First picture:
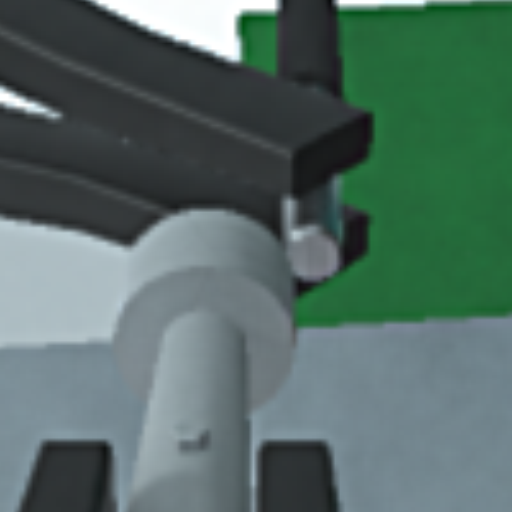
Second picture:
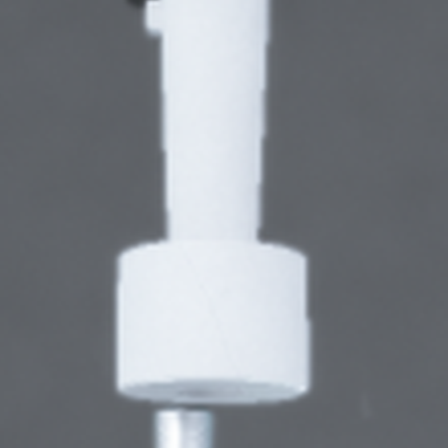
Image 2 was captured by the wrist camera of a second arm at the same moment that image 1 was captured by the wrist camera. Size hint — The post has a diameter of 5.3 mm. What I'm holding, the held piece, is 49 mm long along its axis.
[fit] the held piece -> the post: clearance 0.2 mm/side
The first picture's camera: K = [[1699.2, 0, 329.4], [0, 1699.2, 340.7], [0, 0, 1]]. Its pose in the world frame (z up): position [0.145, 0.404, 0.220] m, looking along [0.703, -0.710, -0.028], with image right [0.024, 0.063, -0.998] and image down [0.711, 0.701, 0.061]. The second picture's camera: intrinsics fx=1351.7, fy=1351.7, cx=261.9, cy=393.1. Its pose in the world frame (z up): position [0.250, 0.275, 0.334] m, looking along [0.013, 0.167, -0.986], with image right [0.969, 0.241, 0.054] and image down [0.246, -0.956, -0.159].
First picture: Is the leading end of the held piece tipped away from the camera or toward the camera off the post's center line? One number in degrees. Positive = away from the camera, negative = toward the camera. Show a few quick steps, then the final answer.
Leading end at (209, 285)
30 mm back along its center line: (192, 480)
If it were straight, that would be at (192, 480)
The difference has a component of 0.0 px toward the camera
At about 11.1 px/mm, that's 0.0 / 11.1 = 0.0 mm
Its tail end leans asin(0.0 / 30) = 0° that way
Answer: 0
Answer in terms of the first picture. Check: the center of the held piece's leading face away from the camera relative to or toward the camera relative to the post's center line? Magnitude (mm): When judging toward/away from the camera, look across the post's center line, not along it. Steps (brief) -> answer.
The first picture: leading end at (209, 285), post at (313, 255)
The second picture: leading end at (212, 392), post at (182, 407)
Let g be the gap along the axis, d the offset away from the first picture's camera, and s the offset to the right in the first picture
s ≈ -9.1 mm
In the first picture it looks 2.4 mm out along the axis: 0.47 g + 0.88 d + 0.06 s = 2.4
In the second picture it looks 1.2 mm out along the axis: 0.99 g + 0.01 d - 0.11 s = 1.2
Solving: g = 0.2 mm, d = 3.3 mm
Answer: Away, 3.3 mm
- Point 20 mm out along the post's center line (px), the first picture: (316, 374)
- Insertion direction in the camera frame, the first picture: [-0.02, -0.51, 0.86]
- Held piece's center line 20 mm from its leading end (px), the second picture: (213, 152)
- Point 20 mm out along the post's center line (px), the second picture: (184, 184)
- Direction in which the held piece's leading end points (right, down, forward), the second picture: [0.00, 0.99, -0.12]
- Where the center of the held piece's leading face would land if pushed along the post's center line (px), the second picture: (212, 394)
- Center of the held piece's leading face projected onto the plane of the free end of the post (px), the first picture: (209, 284)
